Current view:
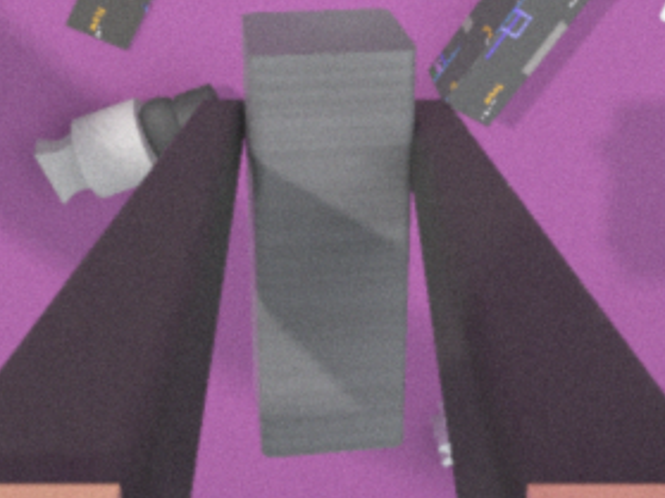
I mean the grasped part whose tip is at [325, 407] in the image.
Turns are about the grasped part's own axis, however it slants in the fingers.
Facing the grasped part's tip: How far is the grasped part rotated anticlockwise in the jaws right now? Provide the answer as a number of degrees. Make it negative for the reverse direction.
-7
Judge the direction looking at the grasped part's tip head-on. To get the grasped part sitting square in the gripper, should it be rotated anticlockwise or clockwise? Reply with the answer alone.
Anticlockwise
